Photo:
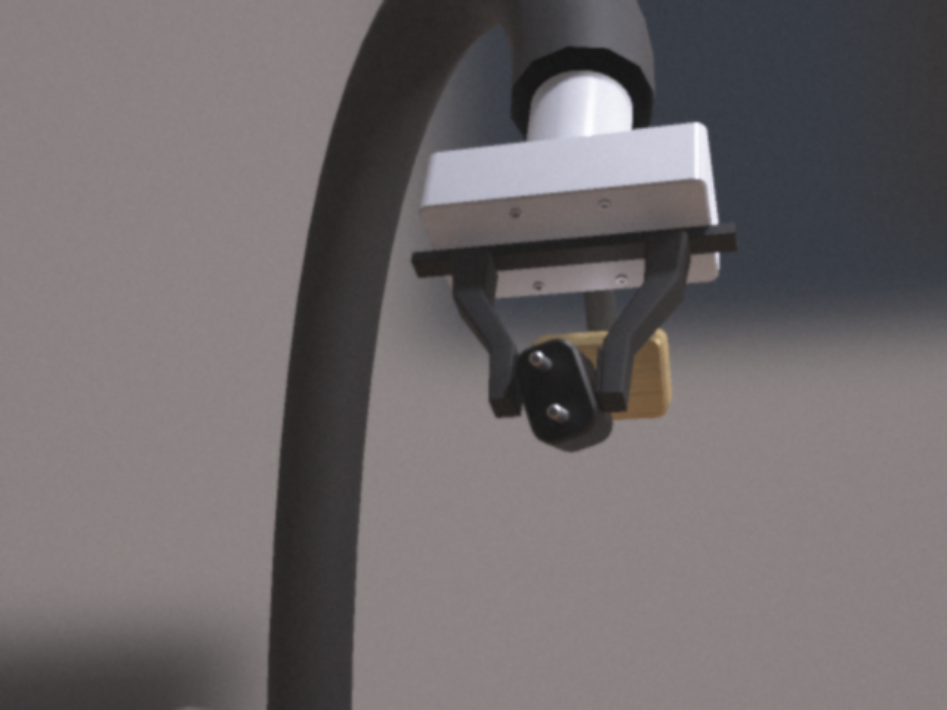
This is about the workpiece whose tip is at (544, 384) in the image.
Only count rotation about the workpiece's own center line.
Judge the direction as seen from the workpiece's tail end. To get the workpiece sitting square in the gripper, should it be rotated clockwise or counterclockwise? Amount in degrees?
Counterclockwise, 17°
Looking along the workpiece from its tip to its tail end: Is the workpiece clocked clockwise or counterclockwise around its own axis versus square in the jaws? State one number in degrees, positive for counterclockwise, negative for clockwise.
17
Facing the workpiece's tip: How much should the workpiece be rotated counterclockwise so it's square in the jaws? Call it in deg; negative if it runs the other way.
-17
